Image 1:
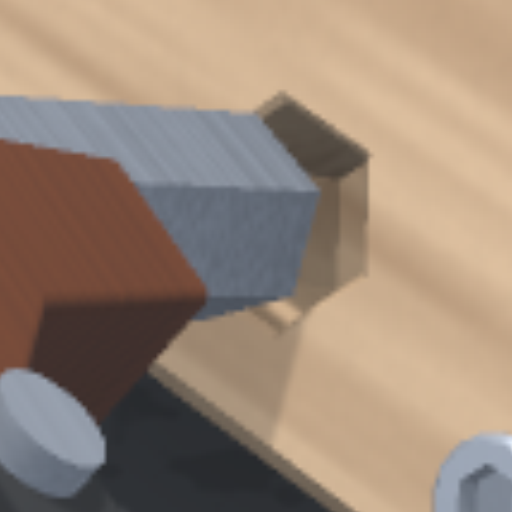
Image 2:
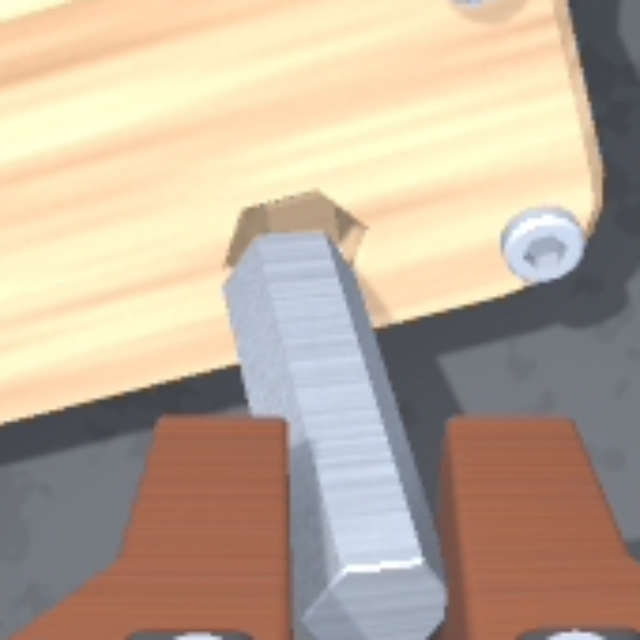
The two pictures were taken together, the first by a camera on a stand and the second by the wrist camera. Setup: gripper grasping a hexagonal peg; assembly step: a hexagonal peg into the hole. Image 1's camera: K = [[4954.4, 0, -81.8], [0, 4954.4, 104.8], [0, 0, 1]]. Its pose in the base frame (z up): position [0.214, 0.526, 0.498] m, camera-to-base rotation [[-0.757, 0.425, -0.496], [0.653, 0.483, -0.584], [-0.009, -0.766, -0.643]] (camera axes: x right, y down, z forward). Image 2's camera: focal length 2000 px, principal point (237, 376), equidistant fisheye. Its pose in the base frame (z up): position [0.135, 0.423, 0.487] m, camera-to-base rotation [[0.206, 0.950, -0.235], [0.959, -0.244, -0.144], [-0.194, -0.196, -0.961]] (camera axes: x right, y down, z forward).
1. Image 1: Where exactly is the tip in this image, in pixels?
(231, 217)
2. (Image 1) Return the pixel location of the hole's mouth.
(277, 215)
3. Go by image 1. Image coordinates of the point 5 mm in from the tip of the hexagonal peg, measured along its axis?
(172, 215)
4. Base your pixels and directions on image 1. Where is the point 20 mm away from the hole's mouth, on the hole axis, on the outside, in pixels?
(4, 180)
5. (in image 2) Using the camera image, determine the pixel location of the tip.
(288, 277)
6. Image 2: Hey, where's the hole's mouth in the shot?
(297, 250)
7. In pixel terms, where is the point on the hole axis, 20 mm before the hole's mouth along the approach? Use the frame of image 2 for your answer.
(321, 442)
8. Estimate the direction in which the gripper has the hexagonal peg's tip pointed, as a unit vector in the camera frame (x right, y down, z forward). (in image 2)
[-0.15, -0.65, 0.75]
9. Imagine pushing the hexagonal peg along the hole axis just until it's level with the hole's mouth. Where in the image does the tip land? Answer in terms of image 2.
(286, 262)
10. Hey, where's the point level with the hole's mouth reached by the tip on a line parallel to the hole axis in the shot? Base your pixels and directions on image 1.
(253, 220)
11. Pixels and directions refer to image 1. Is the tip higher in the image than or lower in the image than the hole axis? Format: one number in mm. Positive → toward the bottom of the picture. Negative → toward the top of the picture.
+0.3
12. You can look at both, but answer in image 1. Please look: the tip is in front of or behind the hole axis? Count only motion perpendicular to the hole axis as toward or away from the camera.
behind
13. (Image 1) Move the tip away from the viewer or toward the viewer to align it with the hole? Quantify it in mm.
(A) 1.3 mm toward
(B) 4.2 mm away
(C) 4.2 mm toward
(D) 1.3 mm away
A
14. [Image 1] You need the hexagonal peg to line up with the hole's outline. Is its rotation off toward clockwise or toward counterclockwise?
It's off toward clockwise.
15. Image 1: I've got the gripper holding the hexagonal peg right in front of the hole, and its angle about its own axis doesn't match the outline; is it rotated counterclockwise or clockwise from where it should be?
It's rotated 16.3° clockwise from where it should be.
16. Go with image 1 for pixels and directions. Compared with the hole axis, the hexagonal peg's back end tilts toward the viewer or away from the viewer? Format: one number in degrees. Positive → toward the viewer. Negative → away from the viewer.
+4.5
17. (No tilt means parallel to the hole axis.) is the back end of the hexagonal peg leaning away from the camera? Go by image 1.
no
